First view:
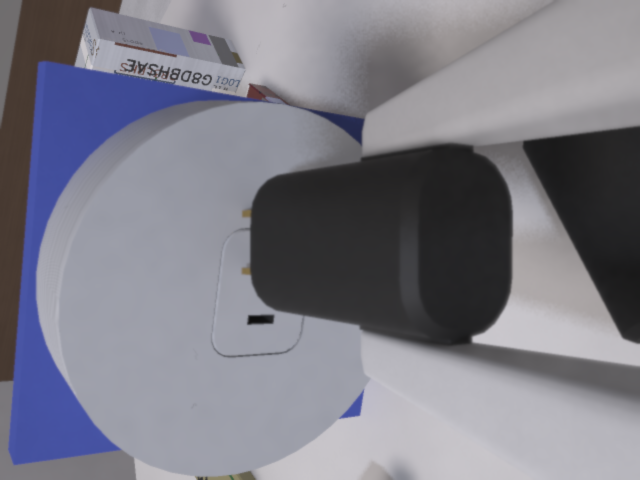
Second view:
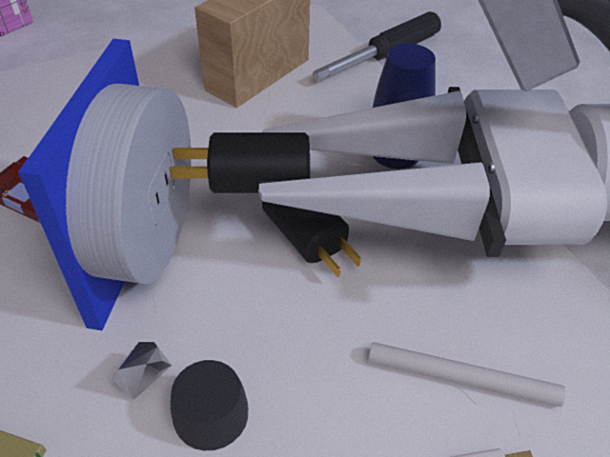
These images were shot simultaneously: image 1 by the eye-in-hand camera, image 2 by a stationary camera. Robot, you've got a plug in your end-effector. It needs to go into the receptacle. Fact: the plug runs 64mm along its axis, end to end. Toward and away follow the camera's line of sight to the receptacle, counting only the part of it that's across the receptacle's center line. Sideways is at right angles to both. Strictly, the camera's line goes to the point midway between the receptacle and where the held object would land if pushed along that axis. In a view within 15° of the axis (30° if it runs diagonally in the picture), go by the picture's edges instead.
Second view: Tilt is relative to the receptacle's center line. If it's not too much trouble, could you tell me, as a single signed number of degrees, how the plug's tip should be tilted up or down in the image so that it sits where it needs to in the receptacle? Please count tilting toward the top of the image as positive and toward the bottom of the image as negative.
+8°

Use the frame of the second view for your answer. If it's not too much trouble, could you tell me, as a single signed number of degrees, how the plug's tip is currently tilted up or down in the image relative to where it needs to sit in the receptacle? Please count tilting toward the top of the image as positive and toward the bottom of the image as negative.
-8°

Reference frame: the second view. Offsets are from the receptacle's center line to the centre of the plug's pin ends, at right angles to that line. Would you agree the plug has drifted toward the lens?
No

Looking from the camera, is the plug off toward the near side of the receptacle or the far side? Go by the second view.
Far side

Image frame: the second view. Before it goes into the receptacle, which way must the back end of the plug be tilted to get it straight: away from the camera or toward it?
The back end must be tilted 8° toward the camera.
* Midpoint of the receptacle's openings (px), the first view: (264, 293)
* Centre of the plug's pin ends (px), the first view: (253, 242)
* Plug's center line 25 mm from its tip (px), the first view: (315, 243)
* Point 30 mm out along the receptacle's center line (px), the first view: (336, 332)
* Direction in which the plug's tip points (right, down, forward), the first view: [-0.57, 0.00, 0.82]
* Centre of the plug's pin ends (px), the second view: (171, 162)
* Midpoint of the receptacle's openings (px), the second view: (162, 188)
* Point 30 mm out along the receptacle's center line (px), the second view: (225, 197)
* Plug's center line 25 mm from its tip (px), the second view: (225, 162)
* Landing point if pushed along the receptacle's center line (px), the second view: (168, 162)
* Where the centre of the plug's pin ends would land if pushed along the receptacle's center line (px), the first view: (250, 241)

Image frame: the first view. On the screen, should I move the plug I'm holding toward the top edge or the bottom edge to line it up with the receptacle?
bottom

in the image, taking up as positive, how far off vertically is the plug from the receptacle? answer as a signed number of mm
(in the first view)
+9 mm
